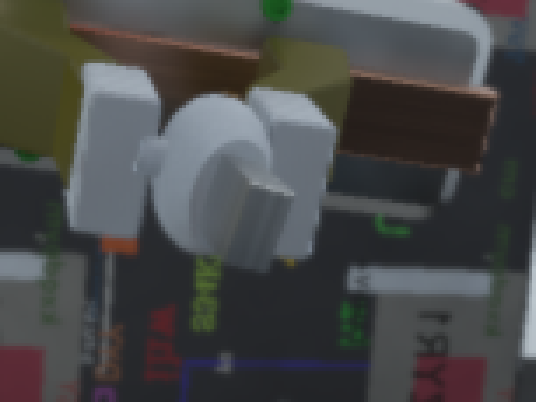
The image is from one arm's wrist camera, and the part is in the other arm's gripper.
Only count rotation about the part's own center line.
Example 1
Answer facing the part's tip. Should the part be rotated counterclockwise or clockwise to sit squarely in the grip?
Counterclockwise

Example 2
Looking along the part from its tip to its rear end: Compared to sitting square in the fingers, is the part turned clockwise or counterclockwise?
Clockwise
